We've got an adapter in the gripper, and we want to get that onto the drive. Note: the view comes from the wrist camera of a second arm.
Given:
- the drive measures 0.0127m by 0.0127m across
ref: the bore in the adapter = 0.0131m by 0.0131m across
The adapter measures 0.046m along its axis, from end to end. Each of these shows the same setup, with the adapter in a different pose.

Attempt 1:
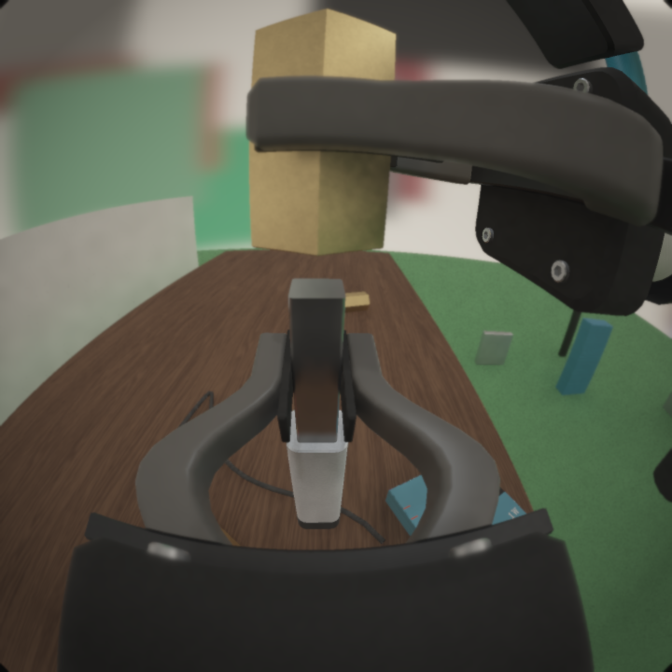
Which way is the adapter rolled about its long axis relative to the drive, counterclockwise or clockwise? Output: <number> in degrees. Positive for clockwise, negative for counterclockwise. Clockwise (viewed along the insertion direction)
0
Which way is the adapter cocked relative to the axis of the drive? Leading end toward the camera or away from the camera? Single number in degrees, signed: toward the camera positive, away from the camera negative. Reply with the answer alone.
0
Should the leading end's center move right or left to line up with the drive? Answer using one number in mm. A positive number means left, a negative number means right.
0.0
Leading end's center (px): (317, 239)
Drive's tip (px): (317, 287)
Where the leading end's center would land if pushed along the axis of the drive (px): (317, 287)

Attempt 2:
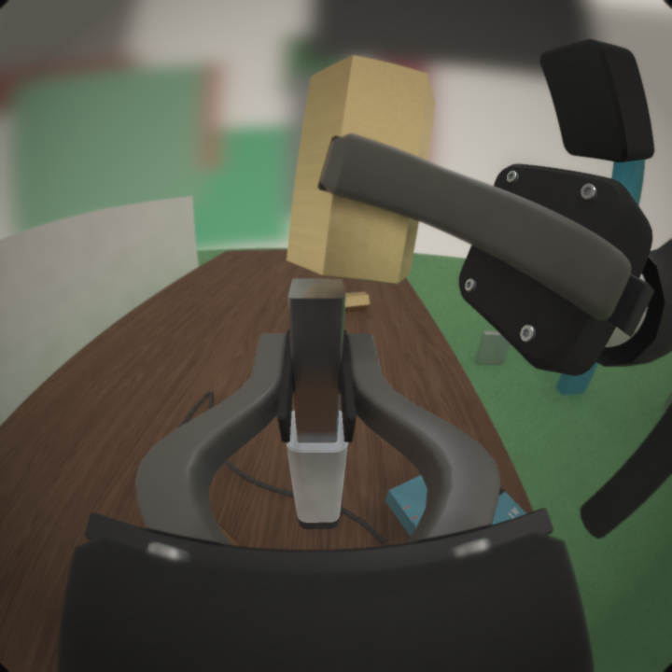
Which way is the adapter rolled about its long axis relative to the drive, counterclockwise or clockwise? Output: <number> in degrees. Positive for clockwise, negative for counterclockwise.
-33
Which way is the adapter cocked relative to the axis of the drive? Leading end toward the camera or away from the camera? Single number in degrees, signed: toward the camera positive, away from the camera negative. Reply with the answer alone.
7
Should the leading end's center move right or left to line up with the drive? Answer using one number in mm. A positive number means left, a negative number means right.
7.8
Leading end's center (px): (350, 267)
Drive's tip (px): (317, 287)
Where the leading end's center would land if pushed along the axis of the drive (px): (349, 284)

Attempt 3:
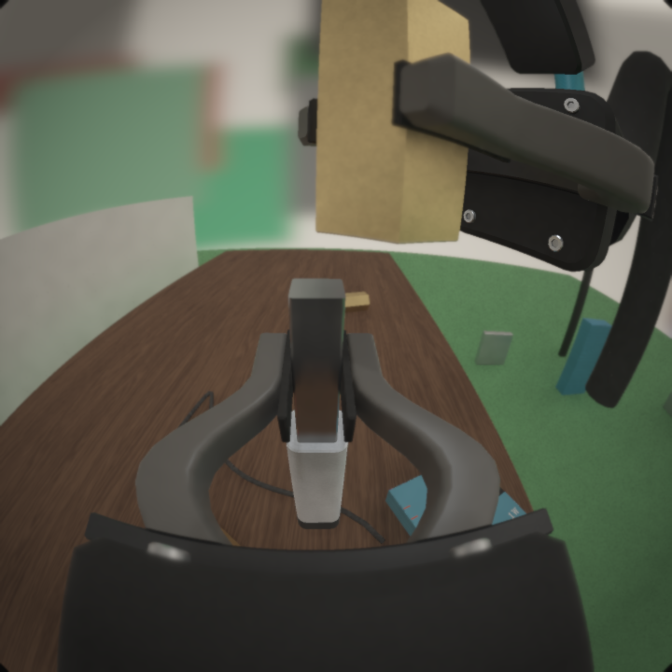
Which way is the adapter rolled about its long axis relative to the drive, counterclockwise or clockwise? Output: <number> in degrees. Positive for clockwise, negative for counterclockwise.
3
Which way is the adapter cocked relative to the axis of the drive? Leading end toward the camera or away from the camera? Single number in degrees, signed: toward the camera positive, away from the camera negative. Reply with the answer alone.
0
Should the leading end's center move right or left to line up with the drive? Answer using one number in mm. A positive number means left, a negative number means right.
13.8
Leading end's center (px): (383, 228)
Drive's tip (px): (317, 287)
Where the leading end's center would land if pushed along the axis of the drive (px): (376, 298)

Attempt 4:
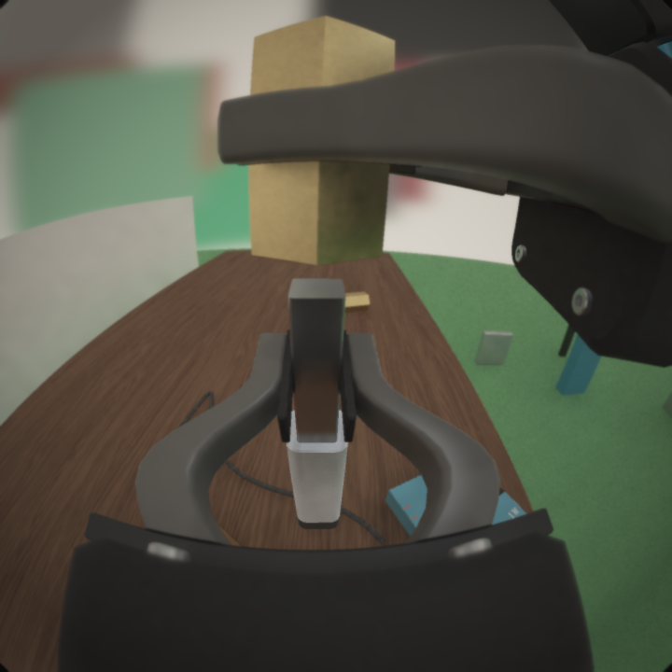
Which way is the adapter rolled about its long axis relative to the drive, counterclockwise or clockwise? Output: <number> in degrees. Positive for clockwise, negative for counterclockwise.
0
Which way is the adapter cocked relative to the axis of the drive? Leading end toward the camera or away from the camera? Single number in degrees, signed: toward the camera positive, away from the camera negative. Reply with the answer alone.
0
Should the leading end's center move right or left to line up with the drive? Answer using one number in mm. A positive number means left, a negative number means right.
-0.1
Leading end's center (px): (317, 247)
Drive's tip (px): (317, 287)
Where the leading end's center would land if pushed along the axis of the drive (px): (316, 287)

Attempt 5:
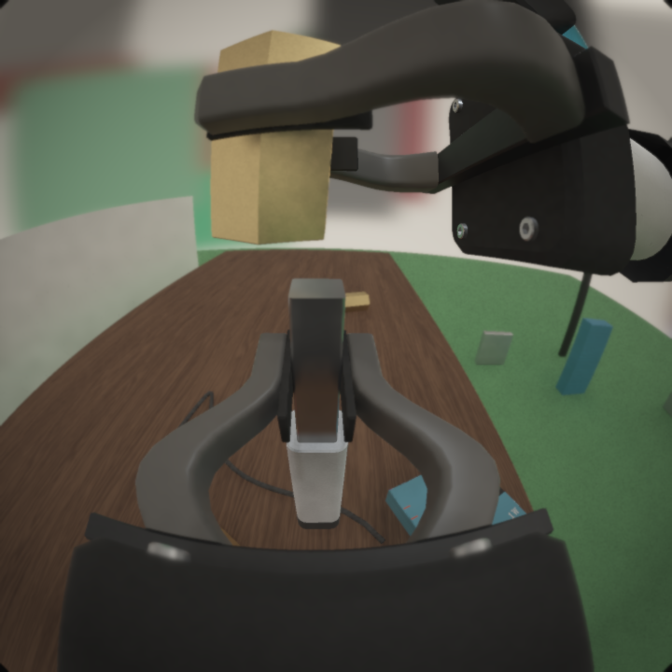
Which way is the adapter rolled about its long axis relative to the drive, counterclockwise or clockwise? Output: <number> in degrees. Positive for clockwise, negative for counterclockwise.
2
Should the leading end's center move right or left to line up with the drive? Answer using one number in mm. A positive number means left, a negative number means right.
-10.7
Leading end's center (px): (272, 232)
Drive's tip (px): (317, 287)
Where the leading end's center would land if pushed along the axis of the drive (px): (273, 276)

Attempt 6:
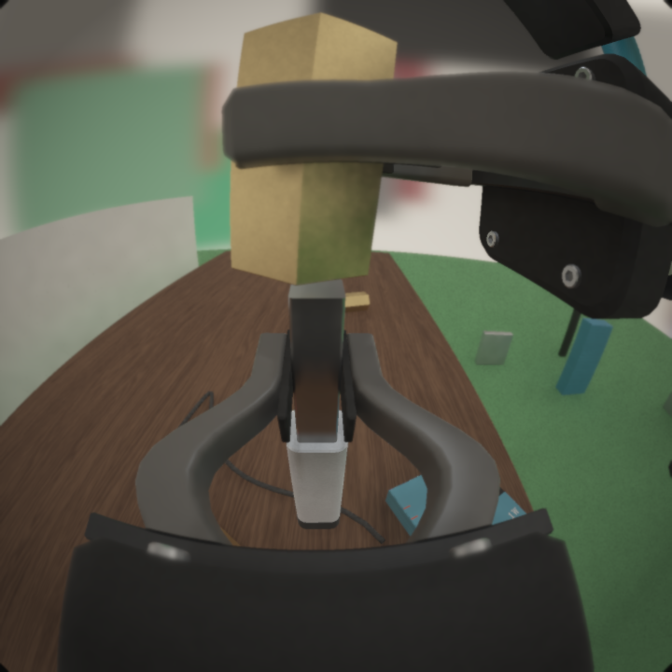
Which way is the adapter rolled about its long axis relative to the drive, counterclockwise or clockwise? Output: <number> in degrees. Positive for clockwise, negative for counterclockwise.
0
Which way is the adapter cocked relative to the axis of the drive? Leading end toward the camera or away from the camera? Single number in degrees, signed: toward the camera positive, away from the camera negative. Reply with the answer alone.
-2
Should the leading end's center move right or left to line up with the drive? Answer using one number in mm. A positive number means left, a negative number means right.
-3.6
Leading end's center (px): (301, 259)
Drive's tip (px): (317, 287)
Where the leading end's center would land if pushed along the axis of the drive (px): (301, 293)

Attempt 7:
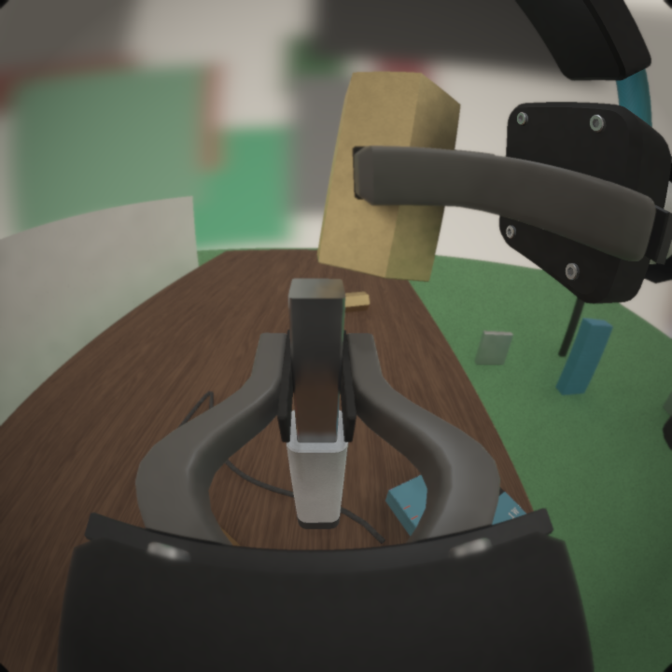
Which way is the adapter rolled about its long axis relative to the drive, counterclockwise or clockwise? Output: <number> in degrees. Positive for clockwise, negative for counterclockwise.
-1
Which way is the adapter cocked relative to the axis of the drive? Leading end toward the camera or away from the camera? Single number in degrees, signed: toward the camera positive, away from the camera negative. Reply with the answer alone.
9
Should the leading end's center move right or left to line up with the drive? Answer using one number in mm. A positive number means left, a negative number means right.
12.5
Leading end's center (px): (369, 267)
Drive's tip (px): (317, 287)
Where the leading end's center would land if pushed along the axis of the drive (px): (368, 281)

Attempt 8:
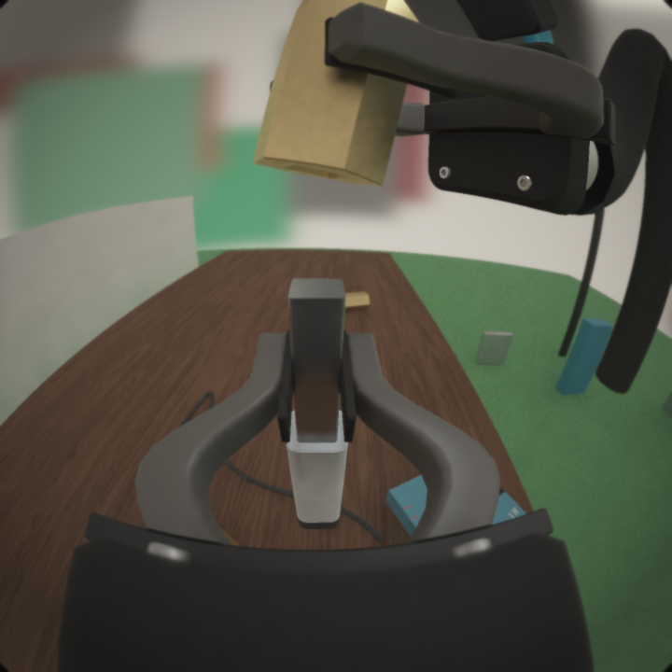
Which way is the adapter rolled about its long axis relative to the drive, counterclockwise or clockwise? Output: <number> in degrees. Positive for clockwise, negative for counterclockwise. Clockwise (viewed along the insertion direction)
-20
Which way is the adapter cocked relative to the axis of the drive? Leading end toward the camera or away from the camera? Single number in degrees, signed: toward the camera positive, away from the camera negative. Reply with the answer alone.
4
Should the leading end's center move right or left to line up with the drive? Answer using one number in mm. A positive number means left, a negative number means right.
-0.8
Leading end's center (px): (315, 172)
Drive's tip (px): (317, 287)
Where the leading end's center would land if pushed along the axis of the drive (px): (313, 281)
